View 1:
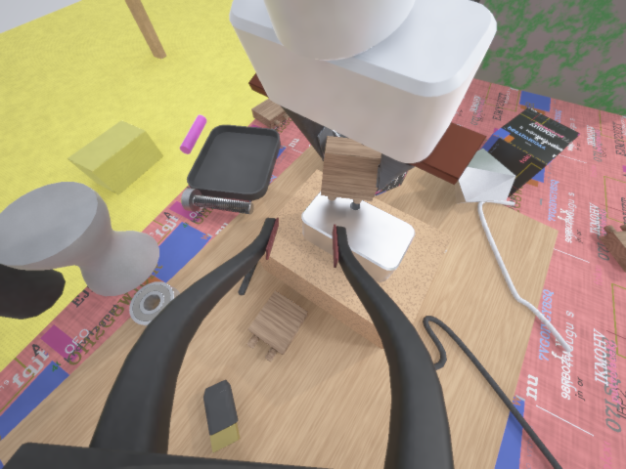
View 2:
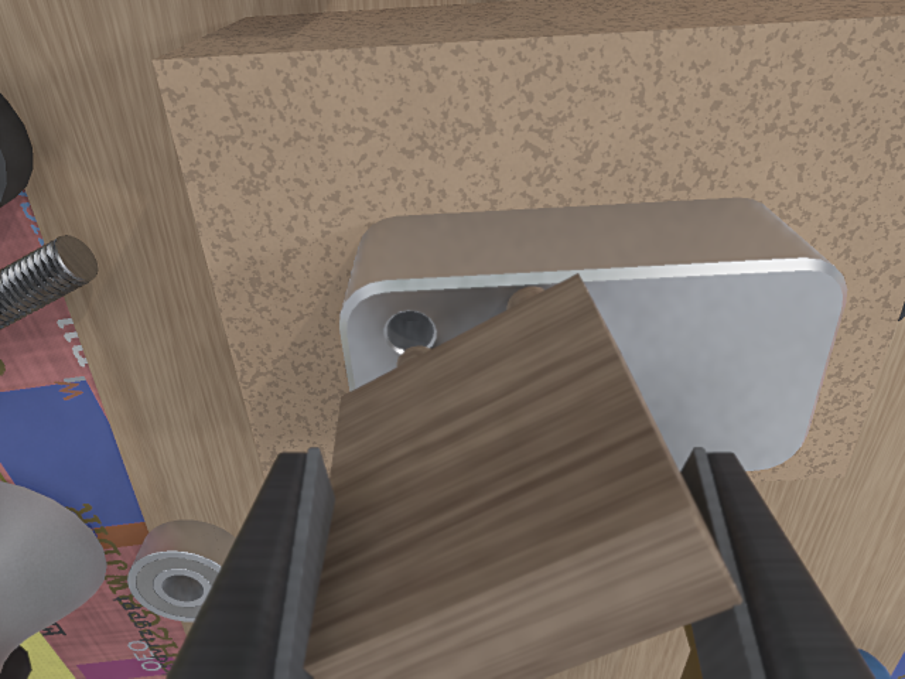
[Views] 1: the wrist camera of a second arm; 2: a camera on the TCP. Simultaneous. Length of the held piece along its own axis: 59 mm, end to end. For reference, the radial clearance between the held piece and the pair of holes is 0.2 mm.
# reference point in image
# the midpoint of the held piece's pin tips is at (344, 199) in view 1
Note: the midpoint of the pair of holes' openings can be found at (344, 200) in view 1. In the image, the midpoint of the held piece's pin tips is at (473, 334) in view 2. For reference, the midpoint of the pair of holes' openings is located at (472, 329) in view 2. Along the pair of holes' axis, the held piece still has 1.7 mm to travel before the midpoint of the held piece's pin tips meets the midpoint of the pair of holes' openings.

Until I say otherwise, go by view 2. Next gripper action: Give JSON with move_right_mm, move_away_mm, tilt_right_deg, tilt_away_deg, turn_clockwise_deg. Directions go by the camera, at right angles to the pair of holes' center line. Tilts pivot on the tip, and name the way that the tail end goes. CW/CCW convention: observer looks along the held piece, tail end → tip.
{"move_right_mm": 0.0, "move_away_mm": 0.0, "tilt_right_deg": -3, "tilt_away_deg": -1, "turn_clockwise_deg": 27}
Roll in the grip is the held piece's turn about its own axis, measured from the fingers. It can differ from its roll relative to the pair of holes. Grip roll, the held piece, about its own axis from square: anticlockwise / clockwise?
Anticlockwise
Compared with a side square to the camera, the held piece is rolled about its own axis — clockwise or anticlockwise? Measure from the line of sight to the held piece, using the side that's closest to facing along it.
Anticlockwise
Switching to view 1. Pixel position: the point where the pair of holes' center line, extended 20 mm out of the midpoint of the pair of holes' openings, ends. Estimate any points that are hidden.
(347, 185)
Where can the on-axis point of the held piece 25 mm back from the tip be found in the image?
(349, 180)
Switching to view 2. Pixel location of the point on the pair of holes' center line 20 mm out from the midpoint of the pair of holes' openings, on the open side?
(477, 397)
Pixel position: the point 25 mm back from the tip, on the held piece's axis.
(487, 425)
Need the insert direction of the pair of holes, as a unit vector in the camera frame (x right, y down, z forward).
[-0.01, -0.53, 0.85]
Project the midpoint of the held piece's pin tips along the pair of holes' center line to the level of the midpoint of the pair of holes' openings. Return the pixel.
(472, 329)
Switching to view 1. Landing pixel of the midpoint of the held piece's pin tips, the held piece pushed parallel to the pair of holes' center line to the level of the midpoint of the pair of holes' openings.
(344, 200)
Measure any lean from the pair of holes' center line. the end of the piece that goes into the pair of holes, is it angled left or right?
left
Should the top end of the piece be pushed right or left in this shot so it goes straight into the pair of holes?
Left.
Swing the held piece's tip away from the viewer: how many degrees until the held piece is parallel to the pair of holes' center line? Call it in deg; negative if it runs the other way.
-1
